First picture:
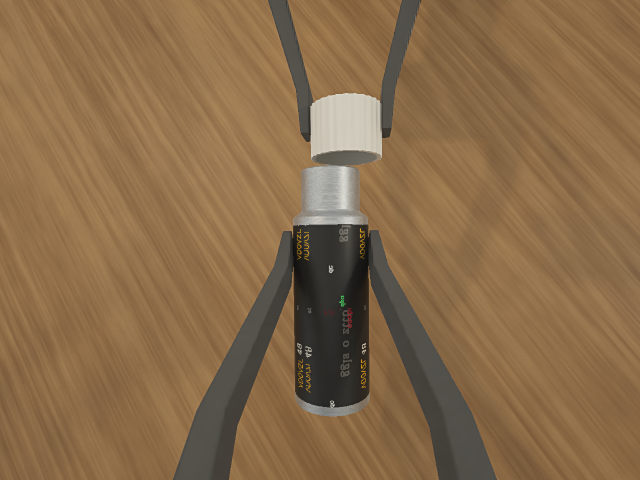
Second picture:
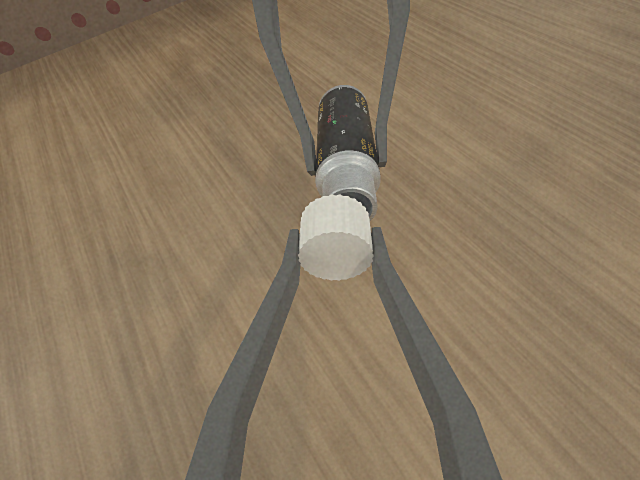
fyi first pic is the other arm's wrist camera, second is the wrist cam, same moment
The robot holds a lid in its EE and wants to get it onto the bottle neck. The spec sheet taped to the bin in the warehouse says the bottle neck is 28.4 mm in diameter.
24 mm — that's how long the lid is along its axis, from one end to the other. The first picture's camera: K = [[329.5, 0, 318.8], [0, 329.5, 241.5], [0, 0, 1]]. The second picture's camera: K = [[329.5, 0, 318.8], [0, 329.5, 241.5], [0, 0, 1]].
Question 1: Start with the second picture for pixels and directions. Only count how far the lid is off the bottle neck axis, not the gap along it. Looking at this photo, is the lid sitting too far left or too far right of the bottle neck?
It's sitting too far left.

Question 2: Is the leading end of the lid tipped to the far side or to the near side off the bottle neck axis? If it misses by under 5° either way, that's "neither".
neither

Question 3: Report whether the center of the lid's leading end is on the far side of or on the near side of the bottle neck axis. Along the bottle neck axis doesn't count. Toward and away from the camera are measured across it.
Far side

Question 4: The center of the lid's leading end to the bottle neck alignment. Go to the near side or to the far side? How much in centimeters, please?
0.17 cm to the near side
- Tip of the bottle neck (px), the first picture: (329, 171)
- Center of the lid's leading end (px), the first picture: (346, 158)
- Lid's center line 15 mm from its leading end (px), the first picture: (345, 127)
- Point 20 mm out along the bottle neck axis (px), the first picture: (329, 129)
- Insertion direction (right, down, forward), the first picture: [0.01, 1.00, 0.02]
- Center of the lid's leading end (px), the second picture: (334, 221)
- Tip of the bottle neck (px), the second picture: (349, 209)
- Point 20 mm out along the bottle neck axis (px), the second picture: (351, 238)
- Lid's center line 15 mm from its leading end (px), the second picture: (335, 242)
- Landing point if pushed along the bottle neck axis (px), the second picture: (334, 213)
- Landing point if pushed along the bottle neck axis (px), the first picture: (346, 171)

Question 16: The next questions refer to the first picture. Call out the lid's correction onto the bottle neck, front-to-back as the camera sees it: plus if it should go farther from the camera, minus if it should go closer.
-1.3 mm

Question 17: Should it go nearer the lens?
Yes
